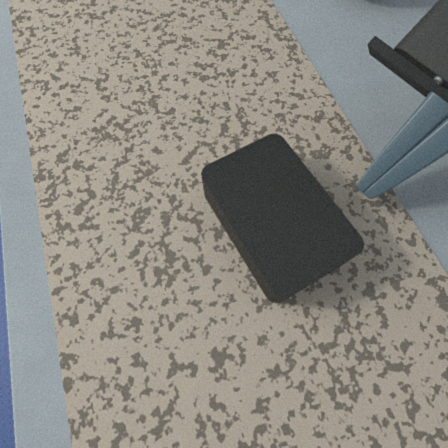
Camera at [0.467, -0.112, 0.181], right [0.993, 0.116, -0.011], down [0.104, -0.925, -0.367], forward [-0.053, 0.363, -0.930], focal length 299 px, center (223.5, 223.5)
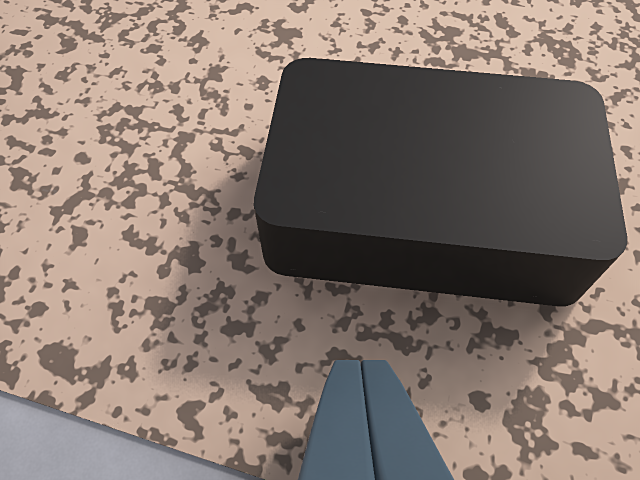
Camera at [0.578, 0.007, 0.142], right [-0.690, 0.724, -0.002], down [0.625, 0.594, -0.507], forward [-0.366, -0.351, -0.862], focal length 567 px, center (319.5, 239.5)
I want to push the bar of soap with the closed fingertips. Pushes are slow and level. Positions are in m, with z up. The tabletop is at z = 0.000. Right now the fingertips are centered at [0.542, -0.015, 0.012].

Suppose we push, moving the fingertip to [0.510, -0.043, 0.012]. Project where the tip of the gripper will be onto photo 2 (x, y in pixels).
[359, 215]

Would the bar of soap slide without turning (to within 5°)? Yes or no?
No

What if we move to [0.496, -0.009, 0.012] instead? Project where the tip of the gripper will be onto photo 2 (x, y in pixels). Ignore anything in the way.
[497, 258]

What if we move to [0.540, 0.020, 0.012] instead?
[489, 471]
